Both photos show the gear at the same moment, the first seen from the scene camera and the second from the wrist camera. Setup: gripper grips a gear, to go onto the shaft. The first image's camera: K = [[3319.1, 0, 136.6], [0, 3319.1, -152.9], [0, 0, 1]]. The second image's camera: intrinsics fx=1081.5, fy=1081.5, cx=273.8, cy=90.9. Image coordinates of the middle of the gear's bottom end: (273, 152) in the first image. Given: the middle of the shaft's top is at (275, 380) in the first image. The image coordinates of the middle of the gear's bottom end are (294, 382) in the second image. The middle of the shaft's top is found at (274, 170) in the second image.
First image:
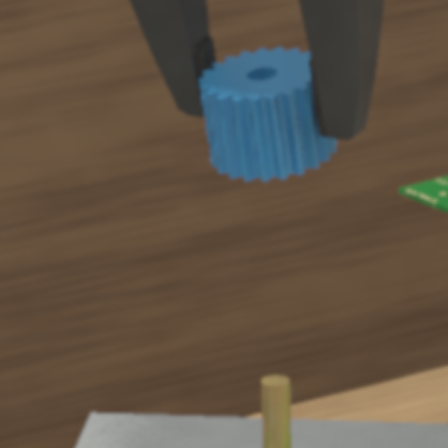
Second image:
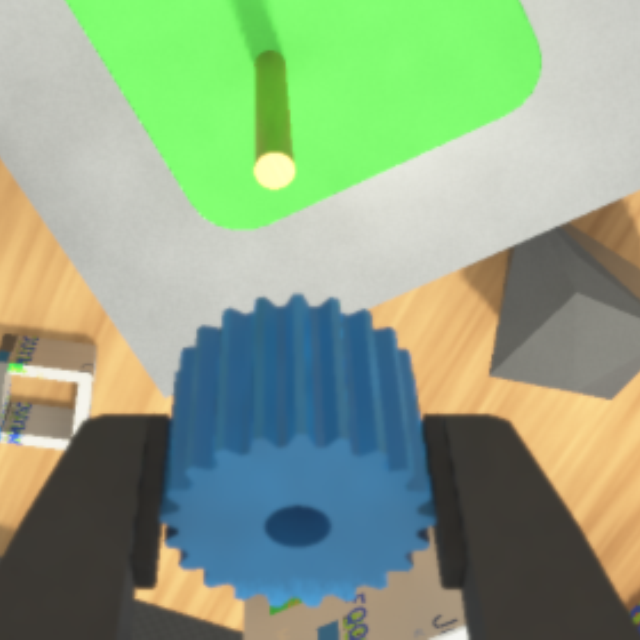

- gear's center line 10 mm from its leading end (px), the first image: (267, 108)
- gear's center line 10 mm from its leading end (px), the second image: (296, 459)
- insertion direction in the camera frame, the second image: [-0.02, -0.38, 0.92]
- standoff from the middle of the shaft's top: 49 mm
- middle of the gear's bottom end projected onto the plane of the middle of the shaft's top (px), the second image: (282, 172)
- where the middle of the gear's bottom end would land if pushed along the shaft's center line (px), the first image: (279, 382)

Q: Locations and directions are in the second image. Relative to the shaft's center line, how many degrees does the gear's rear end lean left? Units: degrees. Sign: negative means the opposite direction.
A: 2

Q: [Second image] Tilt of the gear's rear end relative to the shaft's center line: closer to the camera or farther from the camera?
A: farther

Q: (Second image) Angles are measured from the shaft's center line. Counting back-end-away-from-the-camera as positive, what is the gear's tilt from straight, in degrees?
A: 10 degrees

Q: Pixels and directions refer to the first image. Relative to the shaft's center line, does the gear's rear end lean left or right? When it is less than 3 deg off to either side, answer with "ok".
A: left

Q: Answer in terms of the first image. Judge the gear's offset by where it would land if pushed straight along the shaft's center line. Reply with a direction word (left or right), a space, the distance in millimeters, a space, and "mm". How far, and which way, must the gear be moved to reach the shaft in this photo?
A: left 1 mm
